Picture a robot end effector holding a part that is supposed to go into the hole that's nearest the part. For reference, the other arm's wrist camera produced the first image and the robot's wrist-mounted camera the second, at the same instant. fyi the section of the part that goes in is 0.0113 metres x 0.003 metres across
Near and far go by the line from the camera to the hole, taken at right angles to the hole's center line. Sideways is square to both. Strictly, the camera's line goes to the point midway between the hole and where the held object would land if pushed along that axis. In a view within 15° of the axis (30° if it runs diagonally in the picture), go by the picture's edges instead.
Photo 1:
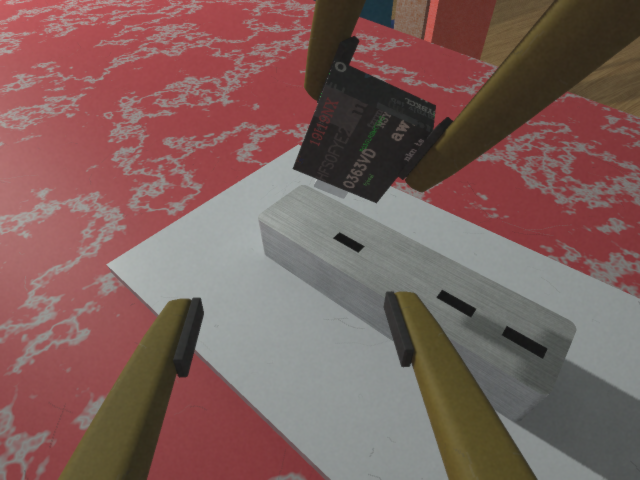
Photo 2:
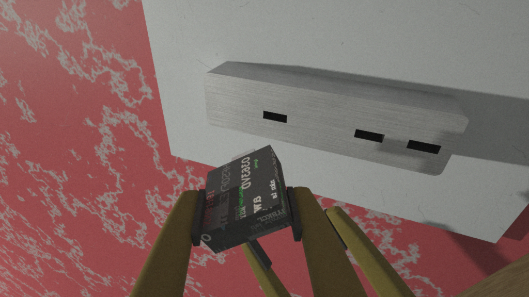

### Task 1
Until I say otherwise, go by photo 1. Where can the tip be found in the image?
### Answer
(329, 189)
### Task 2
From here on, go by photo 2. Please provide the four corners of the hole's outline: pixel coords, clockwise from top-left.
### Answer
(263, 110), (287, 115), (286, 123), (263, 118)
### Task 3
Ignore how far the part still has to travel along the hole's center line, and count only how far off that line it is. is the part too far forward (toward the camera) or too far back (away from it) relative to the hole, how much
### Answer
too far back, 8.1 mm
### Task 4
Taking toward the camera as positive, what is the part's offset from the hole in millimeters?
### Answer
-8.1 mm
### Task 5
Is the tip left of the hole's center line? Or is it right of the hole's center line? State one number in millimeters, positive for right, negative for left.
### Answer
-0.6
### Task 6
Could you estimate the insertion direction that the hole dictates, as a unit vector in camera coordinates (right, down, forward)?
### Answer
[0.35, -0.51, 0.78]
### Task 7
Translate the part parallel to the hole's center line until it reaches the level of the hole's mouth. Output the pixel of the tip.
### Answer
(266, 126)
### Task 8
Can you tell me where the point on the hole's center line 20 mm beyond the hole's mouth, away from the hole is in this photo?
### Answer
(260, 135)
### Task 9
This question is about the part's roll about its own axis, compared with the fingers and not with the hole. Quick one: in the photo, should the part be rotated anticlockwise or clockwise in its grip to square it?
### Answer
It should be rotated clockwise in its grip.
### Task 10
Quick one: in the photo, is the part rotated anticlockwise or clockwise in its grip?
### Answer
It's rotated anticlockwise in its grip.
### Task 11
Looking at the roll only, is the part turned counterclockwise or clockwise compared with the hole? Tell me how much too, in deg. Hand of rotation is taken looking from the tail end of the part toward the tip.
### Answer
counterclockwise, 28°
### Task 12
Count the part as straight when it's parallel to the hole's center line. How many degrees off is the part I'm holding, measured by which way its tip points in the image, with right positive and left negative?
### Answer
-21°
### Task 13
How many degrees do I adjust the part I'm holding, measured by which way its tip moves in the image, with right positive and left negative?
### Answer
21°
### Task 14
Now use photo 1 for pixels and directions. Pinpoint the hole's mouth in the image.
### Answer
(348, 242)
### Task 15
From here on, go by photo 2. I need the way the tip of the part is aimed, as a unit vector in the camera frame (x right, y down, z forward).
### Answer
[-0.07, -0.56, 0.83]
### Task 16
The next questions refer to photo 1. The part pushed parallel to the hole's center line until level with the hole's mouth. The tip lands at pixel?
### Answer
(329, 246)
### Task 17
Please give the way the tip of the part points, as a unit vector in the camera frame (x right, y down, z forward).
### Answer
[-0.30, 0.45, 0.84]
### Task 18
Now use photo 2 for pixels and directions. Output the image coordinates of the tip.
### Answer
(244, 155)
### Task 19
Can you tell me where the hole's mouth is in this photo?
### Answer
(274, 116)
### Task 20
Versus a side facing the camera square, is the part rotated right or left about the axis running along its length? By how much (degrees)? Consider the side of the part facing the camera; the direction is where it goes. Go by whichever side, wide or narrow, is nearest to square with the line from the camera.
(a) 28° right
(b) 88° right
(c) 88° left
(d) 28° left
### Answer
d
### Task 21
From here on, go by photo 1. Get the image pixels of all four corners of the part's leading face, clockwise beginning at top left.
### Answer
(316, 180), (344, 192), (343, 198), (314, 187)
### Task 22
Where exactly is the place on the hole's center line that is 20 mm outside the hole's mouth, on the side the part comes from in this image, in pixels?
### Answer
(350, 204)
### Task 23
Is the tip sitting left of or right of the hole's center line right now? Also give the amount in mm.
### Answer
left, 7.6 mm
